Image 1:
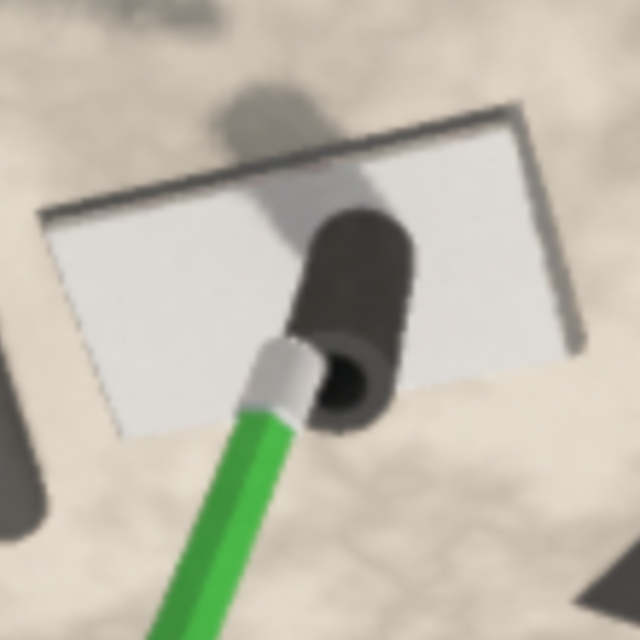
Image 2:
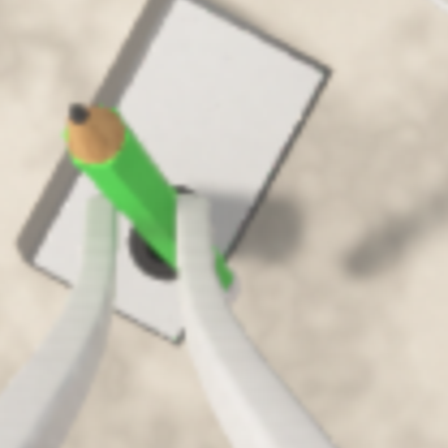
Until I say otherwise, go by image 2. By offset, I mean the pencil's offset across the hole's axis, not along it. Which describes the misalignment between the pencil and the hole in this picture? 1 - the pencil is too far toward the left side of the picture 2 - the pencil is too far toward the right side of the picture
2
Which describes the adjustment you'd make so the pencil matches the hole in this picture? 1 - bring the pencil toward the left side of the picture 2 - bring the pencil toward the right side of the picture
1
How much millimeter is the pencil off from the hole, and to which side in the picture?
11.1 mm to the right
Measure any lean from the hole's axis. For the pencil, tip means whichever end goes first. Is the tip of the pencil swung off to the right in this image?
Yes.
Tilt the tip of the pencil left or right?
Left
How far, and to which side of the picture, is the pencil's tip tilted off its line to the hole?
8° to the right
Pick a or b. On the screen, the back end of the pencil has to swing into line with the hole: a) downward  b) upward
a
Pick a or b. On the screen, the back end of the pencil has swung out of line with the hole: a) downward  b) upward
b
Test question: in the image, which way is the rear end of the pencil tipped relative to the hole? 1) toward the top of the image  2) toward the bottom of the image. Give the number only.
1
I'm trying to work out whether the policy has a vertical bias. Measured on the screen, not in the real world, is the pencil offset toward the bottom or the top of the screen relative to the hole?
Bottom
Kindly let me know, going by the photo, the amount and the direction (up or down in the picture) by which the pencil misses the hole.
Down, 6.5 mm
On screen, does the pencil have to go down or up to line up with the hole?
Up
